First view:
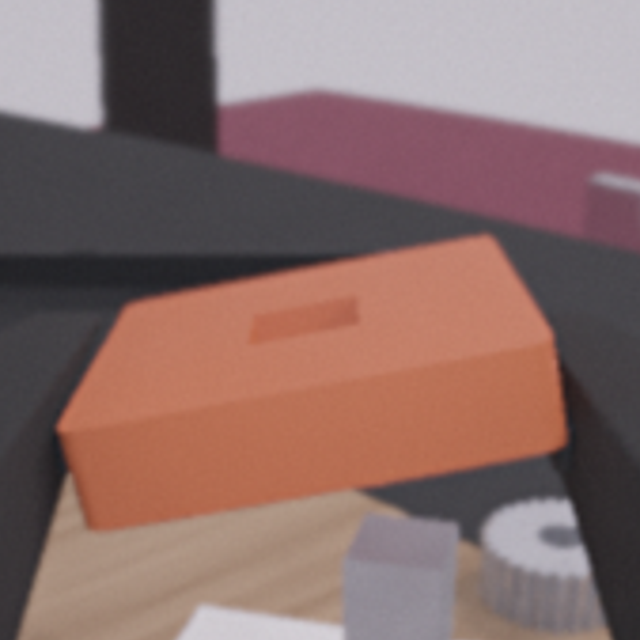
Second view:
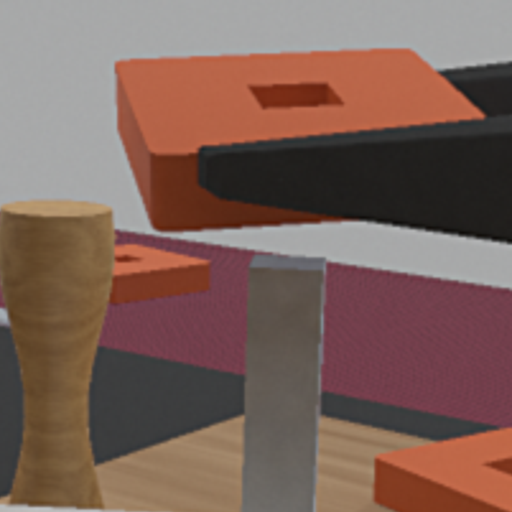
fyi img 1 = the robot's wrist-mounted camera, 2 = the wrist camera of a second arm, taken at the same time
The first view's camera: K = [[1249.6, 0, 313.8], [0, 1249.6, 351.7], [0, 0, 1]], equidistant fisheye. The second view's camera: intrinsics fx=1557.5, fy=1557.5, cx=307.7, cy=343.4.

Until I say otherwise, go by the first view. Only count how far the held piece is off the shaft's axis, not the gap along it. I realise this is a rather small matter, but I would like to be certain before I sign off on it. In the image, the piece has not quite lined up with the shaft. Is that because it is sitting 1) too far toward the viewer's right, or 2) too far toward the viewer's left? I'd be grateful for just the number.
2
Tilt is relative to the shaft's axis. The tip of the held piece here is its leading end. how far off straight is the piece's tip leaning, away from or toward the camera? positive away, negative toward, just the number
-4°
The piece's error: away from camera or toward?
Away from the camera.
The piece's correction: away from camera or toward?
Toward the camera.
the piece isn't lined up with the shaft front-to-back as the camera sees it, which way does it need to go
forward, toward the camera
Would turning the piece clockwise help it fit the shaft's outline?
Yes.
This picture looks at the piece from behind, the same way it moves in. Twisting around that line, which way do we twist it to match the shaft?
Clockwise.
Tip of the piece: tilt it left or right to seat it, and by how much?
Left by 11°
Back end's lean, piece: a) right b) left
b
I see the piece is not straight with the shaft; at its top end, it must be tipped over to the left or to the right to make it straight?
It must be tipped to the right.
